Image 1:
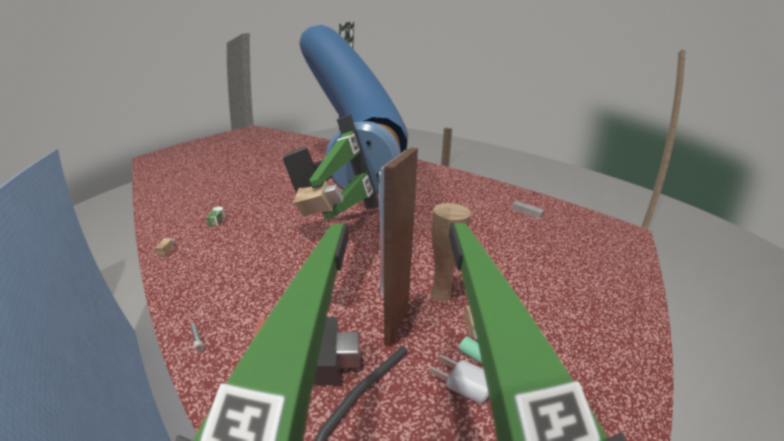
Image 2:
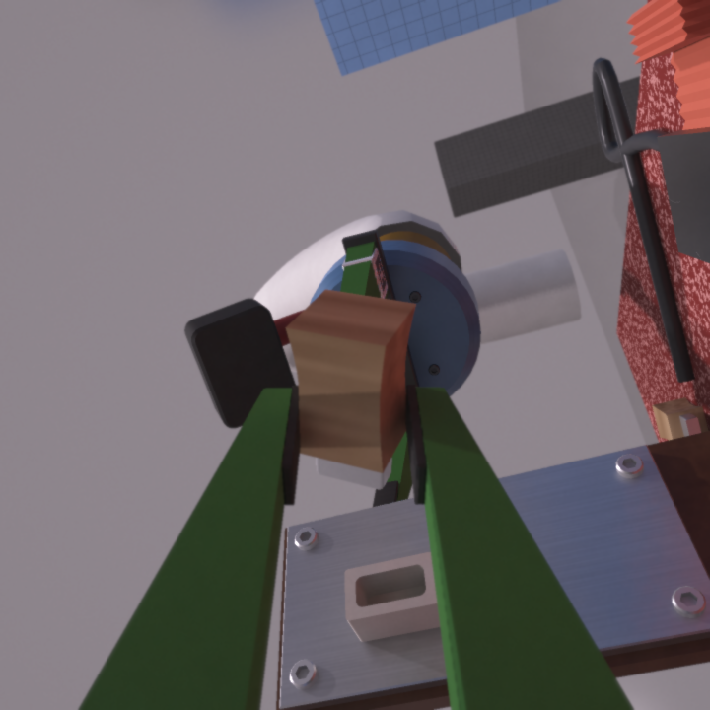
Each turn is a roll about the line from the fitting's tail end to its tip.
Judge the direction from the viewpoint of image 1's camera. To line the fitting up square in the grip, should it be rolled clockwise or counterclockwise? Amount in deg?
21° clockwise

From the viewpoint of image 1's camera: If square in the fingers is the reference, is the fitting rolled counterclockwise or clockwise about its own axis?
Counterclockwise

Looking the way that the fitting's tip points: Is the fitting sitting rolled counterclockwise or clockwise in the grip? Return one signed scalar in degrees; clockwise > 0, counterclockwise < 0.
21

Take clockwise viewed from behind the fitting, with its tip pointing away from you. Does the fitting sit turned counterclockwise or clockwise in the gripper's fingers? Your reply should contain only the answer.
Clockwise
